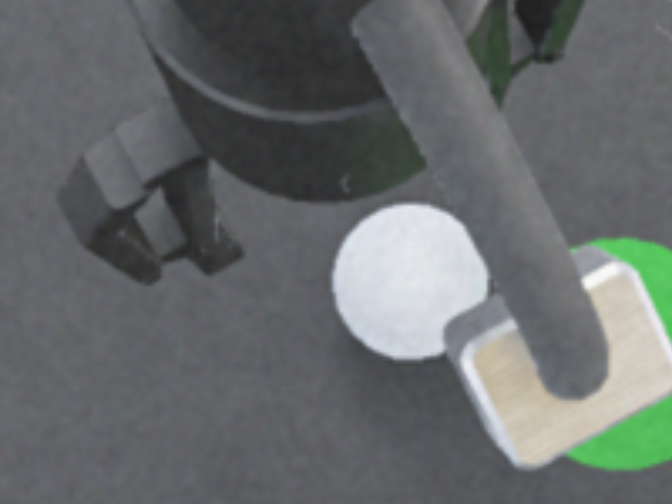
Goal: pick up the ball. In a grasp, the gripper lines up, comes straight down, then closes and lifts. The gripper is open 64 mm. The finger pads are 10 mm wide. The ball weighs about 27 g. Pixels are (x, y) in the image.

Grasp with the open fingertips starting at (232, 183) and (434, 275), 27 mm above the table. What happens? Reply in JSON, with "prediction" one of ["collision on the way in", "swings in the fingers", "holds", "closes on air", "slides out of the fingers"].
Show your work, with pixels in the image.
Way in: a finger hits the ball at (429, 279).
Answer: {"prediction": "collision on the way in"}
